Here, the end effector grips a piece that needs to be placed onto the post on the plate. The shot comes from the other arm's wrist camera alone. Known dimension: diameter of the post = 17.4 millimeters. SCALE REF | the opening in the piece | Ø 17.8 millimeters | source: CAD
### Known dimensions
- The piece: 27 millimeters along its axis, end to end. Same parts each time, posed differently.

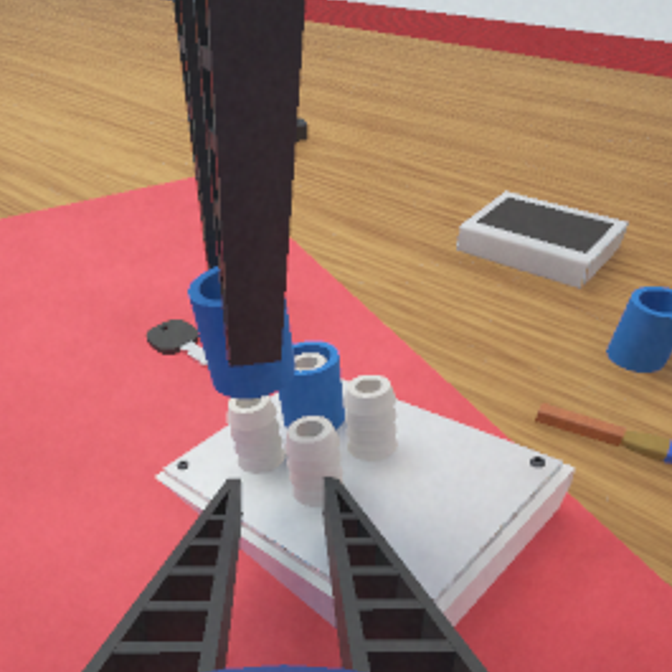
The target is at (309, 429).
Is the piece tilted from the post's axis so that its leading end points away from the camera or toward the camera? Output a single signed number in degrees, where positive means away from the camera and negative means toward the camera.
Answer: +4
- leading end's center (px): (253, 374)

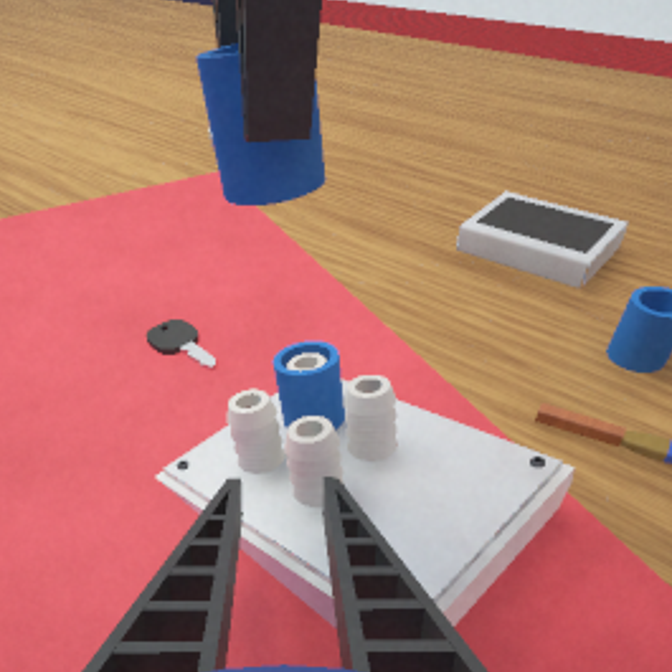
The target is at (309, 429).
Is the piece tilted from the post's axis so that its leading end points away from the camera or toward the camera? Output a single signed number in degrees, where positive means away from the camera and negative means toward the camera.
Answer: 0
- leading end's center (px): (274, 188)

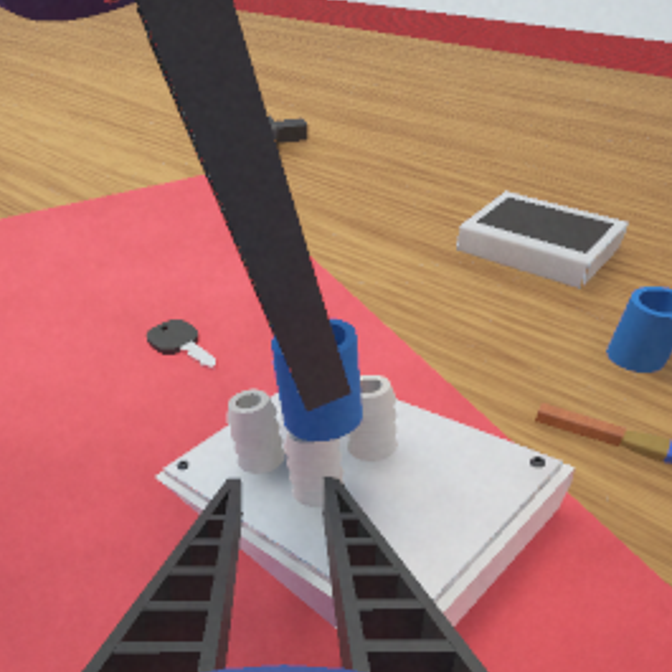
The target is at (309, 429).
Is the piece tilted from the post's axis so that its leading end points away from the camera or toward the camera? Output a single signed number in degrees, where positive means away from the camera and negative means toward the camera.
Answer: 0
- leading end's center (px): (323, 418)

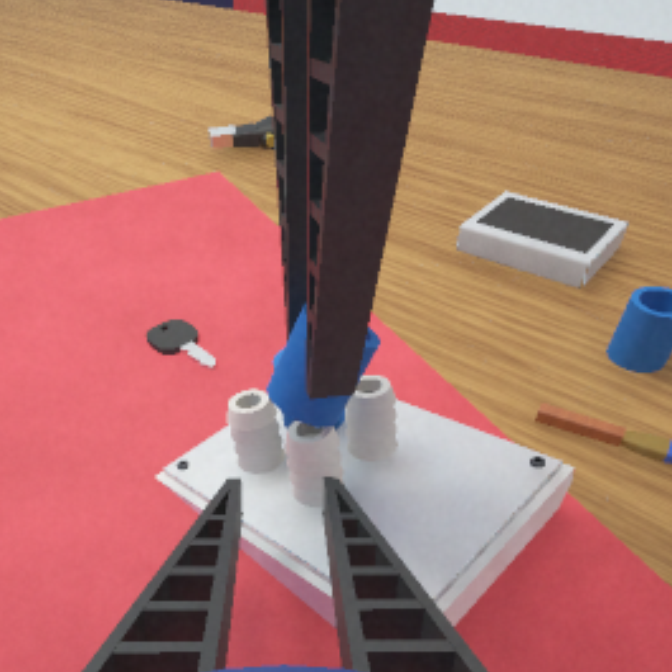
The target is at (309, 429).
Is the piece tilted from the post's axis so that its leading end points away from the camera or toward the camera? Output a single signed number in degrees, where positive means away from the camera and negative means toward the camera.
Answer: -3
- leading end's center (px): (302, 403)
